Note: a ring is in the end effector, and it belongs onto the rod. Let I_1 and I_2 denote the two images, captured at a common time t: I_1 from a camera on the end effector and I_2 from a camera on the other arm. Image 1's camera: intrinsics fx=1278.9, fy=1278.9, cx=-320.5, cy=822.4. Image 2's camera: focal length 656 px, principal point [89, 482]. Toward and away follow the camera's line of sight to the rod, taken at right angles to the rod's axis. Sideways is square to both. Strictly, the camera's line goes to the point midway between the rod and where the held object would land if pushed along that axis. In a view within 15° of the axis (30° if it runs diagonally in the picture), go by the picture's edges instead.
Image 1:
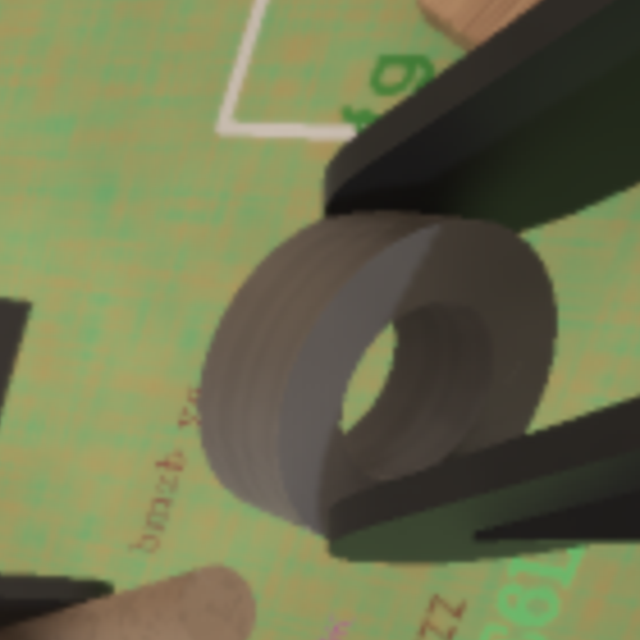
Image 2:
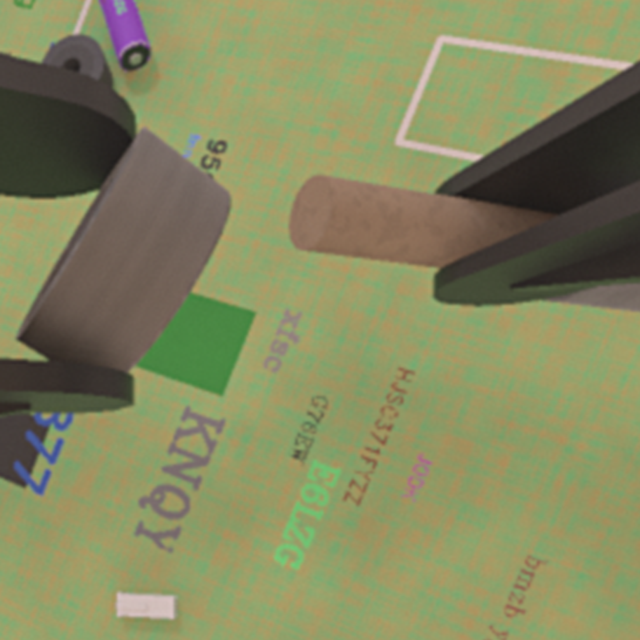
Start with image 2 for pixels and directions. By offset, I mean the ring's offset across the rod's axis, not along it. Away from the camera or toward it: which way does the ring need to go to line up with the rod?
away
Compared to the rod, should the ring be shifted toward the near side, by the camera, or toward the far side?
Toward the far side, 10.8 mm.
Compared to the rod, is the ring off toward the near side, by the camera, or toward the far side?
Toward the near side, 10.8 mm.
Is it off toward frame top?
No
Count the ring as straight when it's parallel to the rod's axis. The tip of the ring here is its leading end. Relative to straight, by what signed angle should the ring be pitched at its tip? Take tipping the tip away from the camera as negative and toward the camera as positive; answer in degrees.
-12°
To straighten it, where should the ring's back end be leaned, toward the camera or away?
It should be leaned toward the camera.
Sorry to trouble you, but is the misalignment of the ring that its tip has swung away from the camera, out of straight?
No
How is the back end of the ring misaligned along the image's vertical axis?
Tilted up
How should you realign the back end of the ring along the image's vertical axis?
Tilt it down
